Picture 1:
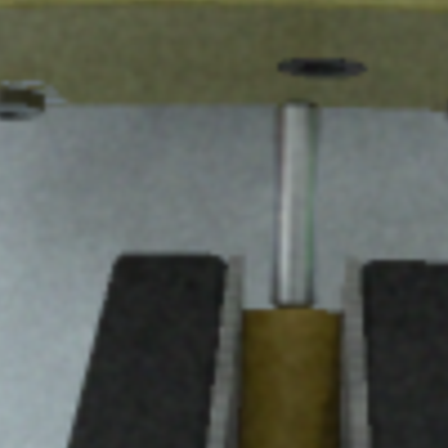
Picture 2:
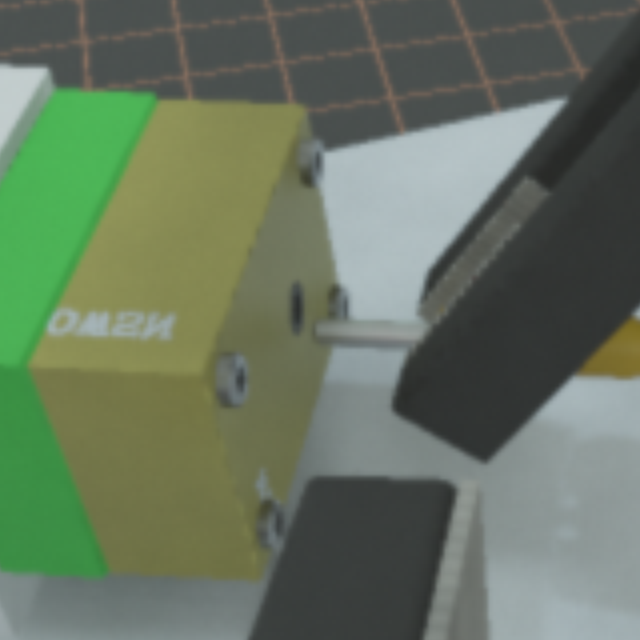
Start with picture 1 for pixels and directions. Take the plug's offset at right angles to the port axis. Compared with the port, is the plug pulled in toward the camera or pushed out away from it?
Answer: Pushed out

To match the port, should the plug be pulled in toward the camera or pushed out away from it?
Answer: Pulled in

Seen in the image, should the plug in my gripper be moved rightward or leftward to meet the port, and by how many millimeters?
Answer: Rightward, 2 mm

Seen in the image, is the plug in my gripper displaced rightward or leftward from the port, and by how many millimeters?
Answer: Leftward, 2 mm
